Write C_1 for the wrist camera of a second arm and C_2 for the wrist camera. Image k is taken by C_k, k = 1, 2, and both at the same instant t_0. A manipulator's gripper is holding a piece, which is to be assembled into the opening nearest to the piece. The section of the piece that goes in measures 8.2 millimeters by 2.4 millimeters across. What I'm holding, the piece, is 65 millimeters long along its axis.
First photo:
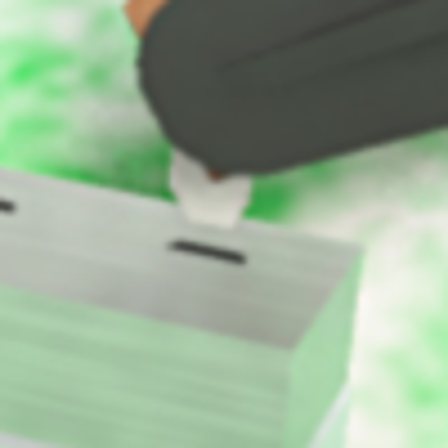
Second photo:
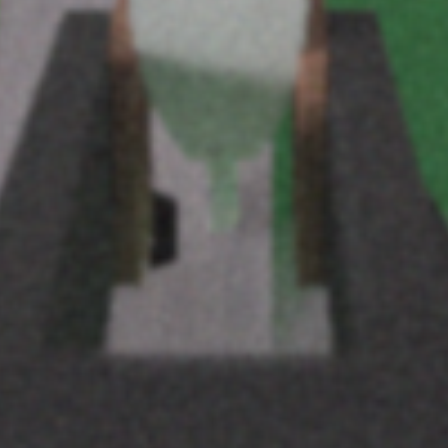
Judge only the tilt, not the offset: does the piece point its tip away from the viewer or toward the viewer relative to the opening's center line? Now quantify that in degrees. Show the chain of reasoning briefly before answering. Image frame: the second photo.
Tip at [223, 213]
20 mm back along its center line: [221, 82]
If it were straight, that would be at [236, 92]
The difference has a component of 9.2 px away from the viewer
At about 10.33 px/mm, that's 9.2 / 10.33 = 0.9 mm
Its tail end leans asin(0.9 / 20) = 3° that way, so its tip points toward the viewer
Answer: toward, 3°

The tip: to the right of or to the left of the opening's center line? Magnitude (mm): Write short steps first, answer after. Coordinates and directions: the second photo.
Tip at [223, 213], opening at [164, 229]
Gap along the axis ≈ 0.9 mm
Pushed straight in, it lands at [223, 218]
Its miss has a component of 57.7 px to the right
Scale that way ≈ 11.2 px/mm
Offset = 57.7 / 11.2 = 5.2 mm
Answer: right, 5.2 mm

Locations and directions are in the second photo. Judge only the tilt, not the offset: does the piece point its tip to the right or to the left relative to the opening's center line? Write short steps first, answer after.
Tip at [223, 213]
20 mm back along its center line: [221, 82]
If it were straight, that would be at [236, 92]
The difference has a component of 15.5 px to the left
At about 12.44 px/mm, that's 15.5 / 12.44 = 1.2 mm
Its tail end leans asin(1.2 / 20) = 3° that way, so its tip points to the right
Answer: right

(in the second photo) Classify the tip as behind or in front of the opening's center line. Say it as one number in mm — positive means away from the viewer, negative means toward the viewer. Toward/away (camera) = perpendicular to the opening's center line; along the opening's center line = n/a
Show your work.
The second photo: tip at [223, 213], opening at [164, 229]
The first photo: tip at [211, 221], opening at [208, 251]
Let g be the gap along the axis, d the offset away from the second photo's camera, and s the offset to the right in the second photo
s ≈ 5.2 mm
In the second photo it looks 1.7 mm out along the axis: 0.48 g + 0.88 d - 0.03 s = 1.7
In the first photo it looks 3.0 mm out along the axis: 0.91 g + 0.13 d + 0.39 s = 3.0
Solving: g = 0.8 mm, d = 1.7 mm
Answer: +1.7
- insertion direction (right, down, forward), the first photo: [-0.09, 0.93, 0.35]
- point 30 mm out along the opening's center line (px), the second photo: [173, 40]
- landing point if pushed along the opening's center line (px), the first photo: [211, 229]
